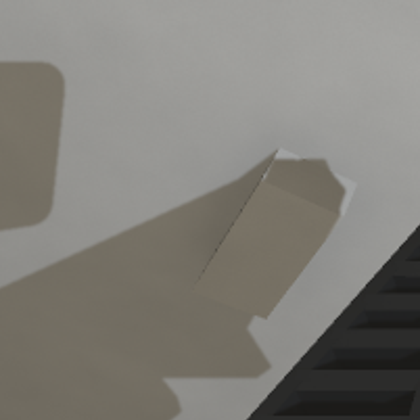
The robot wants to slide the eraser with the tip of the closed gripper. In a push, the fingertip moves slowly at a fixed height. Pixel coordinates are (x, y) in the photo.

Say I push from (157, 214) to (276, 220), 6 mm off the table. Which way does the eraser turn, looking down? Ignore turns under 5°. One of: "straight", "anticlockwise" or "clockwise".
clockwise
